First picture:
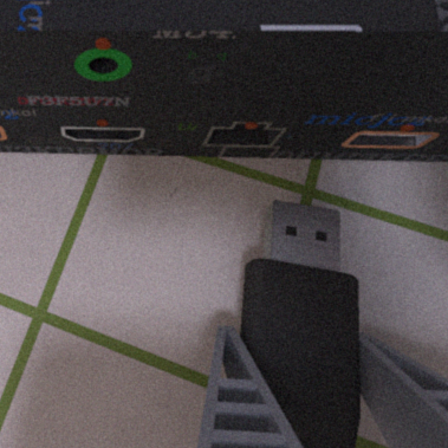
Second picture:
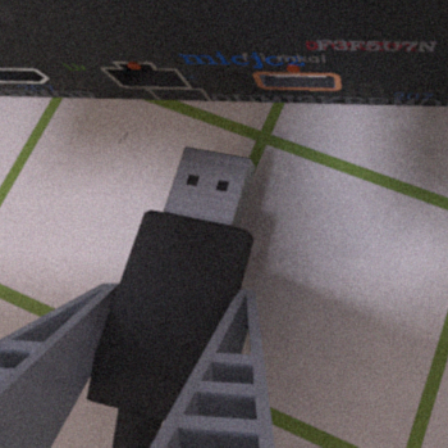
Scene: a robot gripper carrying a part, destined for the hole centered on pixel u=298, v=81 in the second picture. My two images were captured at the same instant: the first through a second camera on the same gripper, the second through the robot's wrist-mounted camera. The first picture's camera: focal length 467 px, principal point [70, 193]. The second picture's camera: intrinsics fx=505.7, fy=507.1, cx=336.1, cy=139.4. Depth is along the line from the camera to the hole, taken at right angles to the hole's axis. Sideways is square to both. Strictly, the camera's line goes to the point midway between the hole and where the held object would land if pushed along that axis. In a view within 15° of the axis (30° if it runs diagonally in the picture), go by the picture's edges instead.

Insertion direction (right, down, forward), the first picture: [0.05, -0.95, 0.31]
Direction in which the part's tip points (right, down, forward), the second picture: [0.20, -0.91, 0.36]

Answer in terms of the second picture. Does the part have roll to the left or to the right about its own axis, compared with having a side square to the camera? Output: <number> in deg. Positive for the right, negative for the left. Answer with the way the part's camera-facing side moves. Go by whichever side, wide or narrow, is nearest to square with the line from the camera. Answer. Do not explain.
-20
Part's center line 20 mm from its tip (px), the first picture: [298, 314]
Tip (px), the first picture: [302, 208]
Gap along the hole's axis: 12 mm
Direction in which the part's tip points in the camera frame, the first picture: [0.20, -0.91, 0.36]
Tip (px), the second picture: [220, 156]
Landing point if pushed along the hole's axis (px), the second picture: [228, 95]
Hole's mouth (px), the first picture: [388, 139]
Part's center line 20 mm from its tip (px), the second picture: [185, 270]
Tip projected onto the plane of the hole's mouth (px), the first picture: [296, 152]
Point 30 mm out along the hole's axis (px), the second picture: [283, 265]

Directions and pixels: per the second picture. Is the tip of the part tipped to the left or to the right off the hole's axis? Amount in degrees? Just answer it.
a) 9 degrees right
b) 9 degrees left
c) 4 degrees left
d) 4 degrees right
a

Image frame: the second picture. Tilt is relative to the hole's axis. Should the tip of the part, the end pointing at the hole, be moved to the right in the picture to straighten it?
No
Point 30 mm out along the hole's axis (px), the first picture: [418, 309]

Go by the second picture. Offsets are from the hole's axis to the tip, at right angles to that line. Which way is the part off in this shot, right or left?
It's off to the left.

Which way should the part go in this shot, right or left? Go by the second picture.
It should go right.

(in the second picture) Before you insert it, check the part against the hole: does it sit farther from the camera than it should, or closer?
Farther

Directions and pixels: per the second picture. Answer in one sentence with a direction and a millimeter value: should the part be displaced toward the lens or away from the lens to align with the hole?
It should be displaced 10 mm toward the lens.

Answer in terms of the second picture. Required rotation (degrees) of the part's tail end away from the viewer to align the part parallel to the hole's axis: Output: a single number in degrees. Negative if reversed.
2

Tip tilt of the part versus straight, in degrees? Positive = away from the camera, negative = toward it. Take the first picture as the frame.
+8°

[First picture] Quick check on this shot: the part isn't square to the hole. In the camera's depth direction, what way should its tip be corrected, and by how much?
Toward the camera, 8°
